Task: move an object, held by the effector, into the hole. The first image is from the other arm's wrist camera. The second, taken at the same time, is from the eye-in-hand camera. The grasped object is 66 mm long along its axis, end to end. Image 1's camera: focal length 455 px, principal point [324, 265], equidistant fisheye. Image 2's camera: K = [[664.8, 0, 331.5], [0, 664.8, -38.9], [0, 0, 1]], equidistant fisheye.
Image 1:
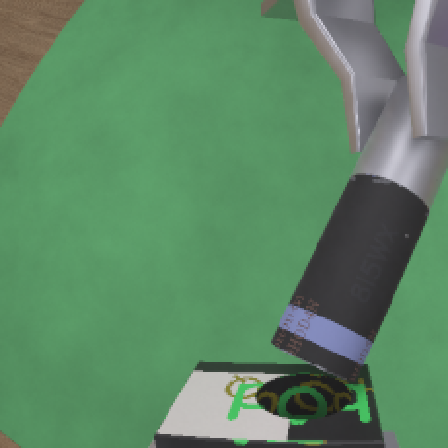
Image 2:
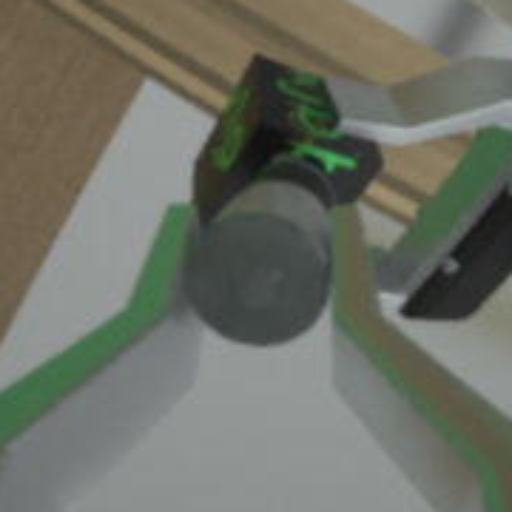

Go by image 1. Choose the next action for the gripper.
Swing the object's back end 26° left and 23° toward the camera, pivoting on its tip. Shift the object 1.8 mm left and 1.1 mm toward the camera. Then guide it straight in.
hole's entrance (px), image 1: [303, 394]
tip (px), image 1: [312, 363]
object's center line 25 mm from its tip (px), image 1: [364, 250]
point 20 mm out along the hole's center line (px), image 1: [301, 298]
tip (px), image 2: [292, 198]
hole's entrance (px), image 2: [290, 187]
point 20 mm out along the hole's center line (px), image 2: [299, 250]
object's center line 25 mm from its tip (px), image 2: [282, 220]
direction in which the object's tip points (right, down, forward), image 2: [0.01, 0.19, 0.98]
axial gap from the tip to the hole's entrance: 6.2 mm
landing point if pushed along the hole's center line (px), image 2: [289, 180]
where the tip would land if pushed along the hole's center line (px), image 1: [312, 391]
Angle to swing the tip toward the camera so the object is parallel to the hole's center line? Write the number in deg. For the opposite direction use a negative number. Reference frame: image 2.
+34
